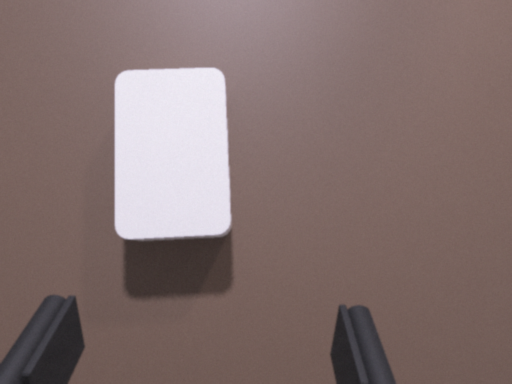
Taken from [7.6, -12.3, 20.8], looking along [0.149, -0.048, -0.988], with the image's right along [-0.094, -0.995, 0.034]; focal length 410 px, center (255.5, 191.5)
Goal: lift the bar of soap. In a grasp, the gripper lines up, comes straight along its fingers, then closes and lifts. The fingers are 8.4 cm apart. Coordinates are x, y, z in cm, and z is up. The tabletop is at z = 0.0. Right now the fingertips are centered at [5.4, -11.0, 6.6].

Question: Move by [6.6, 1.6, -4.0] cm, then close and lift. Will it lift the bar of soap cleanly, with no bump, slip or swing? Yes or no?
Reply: Yes
